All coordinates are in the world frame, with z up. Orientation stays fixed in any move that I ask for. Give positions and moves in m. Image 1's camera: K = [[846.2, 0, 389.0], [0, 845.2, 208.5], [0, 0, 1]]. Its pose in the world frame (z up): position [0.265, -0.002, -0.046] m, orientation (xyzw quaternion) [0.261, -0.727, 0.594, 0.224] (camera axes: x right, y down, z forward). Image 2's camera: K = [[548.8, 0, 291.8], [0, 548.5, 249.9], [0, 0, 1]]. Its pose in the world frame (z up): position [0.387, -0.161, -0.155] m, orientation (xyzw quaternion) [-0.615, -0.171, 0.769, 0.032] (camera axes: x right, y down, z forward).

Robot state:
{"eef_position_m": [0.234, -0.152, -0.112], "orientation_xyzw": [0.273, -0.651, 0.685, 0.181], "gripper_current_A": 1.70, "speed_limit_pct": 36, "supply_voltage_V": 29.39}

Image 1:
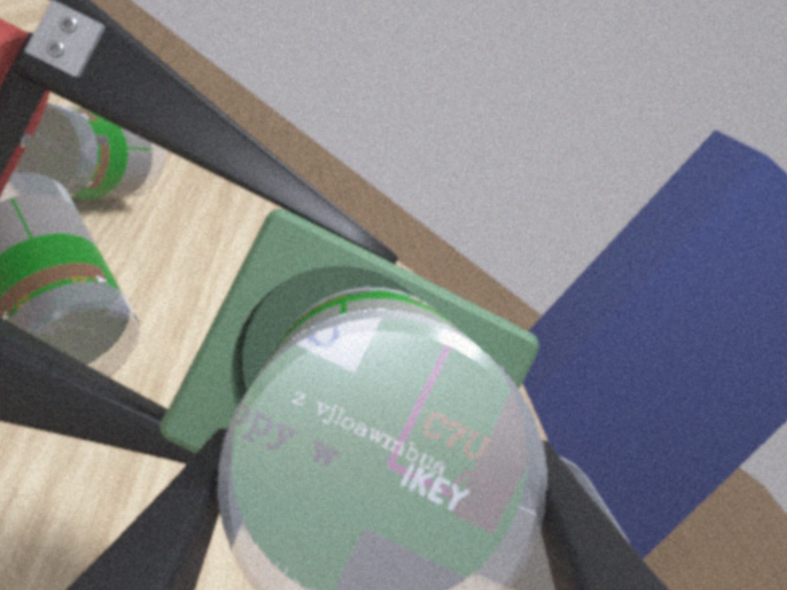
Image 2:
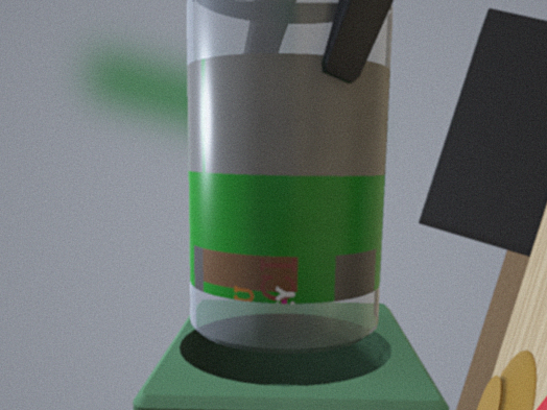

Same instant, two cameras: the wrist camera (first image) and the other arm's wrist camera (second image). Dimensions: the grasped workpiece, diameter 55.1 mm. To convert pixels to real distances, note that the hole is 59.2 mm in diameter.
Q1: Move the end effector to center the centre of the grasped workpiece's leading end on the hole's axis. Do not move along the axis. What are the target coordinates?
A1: [0.243, -0.151, -0.115]
